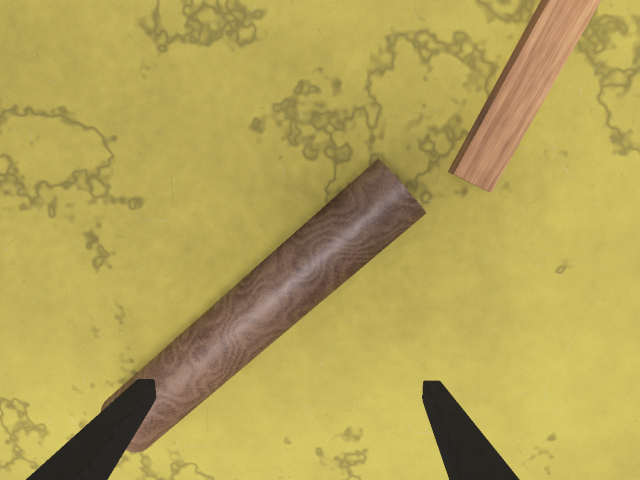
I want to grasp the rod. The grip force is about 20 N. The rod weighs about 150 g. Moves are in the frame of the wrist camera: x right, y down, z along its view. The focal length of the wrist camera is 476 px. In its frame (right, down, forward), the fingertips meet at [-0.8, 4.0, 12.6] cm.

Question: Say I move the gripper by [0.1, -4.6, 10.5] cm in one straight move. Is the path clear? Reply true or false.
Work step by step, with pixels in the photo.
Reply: Path of the gripper's tip: [288, 389] to [305, 227]
Height above the table: 15.9 cm to 4.6 cm
Nothing is in the way.
Answer: true
